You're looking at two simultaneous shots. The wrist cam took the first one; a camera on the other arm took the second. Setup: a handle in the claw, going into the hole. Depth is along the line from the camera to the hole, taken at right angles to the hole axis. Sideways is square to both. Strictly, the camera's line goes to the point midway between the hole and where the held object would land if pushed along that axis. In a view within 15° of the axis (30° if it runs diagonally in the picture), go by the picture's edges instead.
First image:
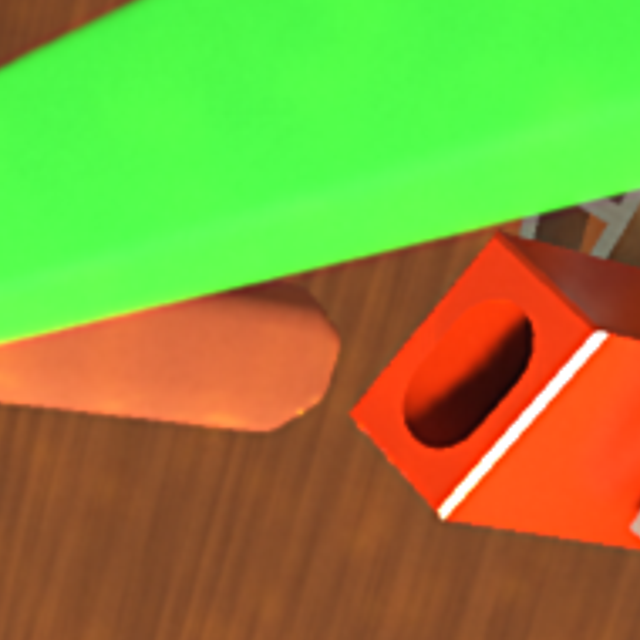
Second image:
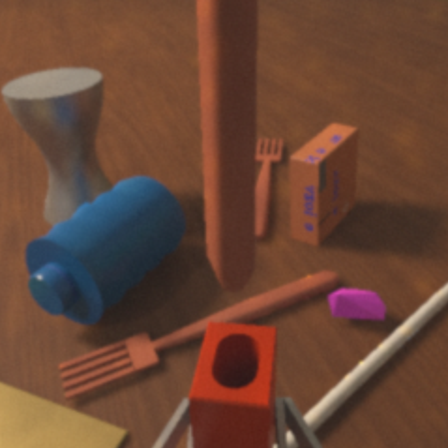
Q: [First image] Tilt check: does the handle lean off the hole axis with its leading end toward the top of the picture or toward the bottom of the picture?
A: Up
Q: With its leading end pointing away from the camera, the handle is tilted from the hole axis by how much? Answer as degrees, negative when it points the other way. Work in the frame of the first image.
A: -1
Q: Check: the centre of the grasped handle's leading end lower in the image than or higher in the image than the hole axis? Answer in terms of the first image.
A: Lower
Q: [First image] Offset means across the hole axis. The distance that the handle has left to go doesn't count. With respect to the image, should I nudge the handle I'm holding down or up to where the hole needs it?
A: up
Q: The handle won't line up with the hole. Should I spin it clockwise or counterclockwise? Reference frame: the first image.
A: Spin it 26° clockwise.
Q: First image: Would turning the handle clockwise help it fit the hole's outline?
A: Yes.
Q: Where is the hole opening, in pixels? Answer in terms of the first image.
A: (466, 375)
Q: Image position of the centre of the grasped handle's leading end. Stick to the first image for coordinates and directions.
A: (313, 363)
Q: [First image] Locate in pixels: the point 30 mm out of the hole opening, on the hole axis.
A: (196, 319)
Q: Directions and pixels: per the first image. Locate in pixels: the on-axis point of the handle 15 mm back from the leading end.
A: (165, 343)
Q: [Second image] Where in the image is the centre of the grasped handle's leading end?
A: (230, 279)
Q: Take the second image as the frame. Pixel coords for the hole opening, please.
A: (236, 359)
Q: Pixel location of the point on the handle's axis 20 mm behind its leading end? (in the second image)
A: (229, 170)
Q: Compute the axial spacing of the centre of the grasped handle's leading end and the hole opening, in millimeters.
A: 17.3
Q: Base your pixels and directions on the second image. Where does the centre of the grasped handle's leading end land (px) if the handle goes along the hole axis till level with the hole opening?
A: (232, 354)
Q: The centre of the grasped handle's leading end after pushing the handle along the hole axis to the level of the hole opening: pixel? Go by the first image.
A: (463, 393)
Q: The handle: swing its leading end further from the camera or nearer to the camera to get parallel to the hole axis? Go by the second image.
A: Further
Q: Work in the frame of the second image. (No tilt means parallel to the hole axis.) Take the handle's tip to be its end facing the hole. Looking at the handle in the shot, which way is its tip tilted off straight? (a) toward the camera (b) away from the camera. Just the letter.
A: a
